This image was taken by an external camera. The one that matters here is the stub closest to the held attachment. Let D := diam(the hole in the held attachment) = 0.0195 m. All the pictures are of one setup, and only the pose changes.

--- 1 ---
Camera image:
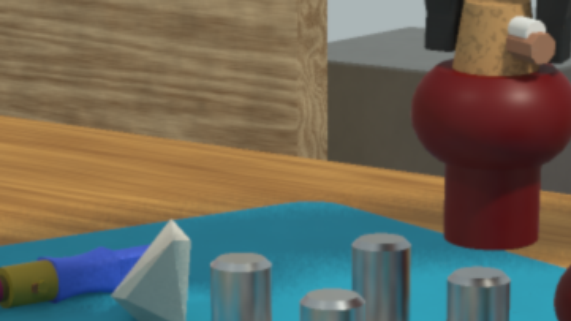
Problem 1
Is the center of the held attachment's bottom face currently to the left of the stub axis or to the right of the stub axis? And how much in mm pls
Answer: right, 3.2 mm
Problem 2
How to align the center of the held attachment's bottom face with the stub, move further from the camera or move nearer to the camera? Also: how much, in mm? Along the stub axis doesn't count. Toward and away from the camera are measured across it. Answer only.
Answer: nearer, 1.3 mm
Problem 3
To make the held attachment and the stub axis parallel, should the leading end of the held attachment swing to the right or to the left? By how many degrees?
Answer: 0°
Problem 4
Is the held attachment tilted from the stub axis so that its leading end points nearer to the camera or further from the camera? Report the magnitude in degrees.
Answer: further, 3°
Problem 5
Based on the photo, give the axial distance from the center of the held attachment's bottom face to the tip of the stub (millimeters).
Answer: 10.2 mm

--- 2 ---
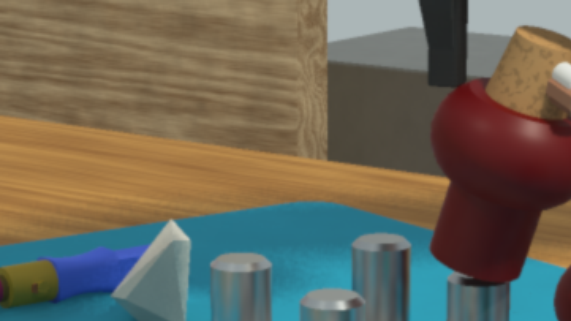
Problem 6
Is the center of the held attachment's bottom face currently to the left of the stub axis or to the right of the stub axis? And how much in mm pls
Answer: left, 1.3 mm
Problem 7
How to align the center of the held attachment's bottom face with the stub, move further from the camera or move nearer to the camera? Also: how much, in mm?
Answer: further, 3.4 mm
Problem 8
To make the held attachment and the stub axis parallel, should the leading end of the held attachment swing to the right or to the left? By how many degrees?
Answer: right, 16°
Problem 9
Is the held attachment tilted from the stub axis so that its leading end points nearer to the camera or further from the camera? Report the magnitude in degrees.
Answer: further, 8°
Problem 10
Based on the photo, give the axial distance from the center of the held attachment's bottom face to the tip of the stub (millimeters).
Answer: 4.3 mm

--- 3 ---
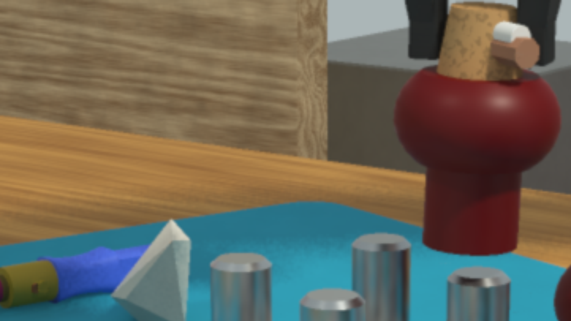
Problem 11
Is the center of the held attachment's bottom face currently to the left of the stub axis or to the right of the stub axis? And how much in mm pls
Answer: left, 2.9 mm
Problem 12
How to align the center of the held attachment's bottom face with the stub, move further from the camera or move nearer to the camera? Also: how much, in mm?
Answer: nearer, 0.1 mm
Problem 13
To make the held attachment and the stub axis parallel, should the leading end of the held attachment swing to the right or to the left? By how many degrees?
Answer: right, 2°
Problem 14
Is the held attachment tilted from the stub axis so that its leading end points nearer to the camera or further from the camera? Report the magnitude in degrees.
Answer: 0°
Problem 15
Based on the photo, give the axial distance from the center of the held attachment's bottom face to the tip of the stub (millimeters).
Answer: 8.3 mm

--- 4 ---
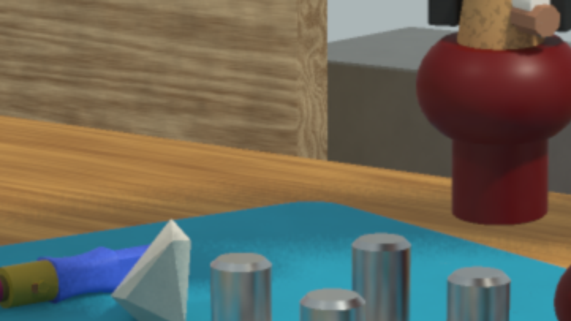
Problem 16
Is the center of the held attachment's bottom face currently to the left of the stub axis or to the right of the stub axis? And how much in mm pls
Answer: right, 5.5 mm
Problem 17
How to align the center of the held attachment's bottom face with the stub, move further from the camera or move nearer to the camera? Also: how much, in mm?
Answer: further, 2.1 mm
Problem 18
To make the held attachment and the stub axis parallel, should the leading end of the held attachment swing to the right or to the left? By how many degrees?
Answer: left, 1°
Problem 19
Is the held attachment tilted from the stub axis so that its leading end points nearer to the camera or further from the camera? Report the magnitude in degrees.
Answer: further, 4°
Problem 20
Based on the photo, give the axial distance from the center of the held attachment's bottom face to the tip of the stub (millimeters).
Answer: 18.7 mm

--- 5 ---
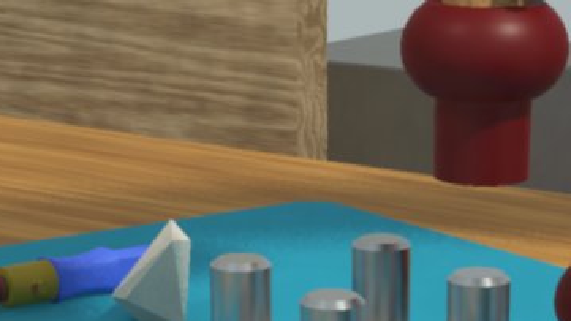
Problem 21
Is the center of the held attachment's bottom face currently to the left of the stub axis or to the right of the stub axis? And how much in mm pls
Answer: 0.0 mm
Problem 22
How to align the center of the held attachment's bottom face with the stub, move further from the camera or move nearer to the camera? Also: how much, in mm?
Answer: 0.0 mm
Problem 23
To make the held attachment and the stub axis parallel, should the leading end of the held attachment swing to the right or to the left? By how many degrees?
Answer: 0°
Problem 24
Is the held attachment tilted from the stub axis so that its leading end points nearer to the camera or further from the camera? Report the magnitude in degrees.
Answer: 0°
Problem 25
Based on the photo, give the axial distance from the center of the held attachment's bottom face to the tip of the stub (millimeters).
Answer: 28.5 mm
